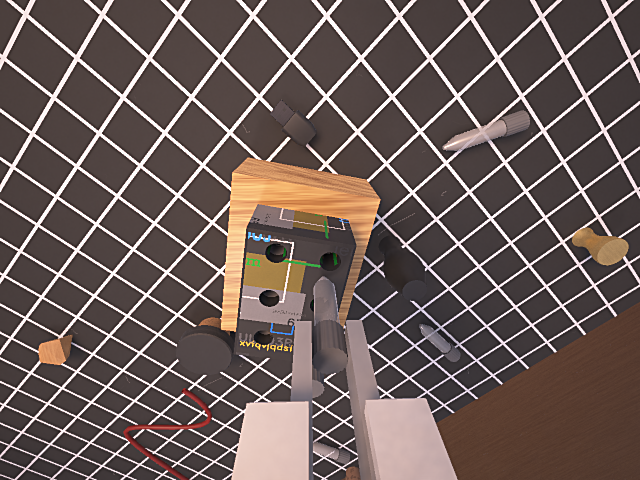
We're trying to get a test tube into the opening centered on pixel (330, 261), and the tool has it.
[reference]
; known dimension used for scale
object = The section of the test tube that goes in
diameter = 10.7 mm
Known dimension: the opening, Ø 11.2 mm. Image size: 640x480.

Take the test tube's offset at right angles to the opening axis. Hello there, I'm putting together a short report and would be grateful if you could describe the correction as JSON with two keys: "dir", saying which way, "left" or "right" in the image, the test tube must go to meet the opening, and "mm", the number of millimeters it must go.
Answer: {"dir": "right", "mm": 4.4}
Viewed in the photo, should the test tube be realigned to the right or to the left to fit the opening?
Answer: Right
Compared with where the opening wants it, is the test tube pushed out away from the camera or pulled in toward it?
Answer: Pushed out
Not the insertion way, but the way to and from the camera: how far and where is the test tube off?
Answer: 8.9 mm too far from the camera
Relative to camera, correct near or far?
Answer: Near
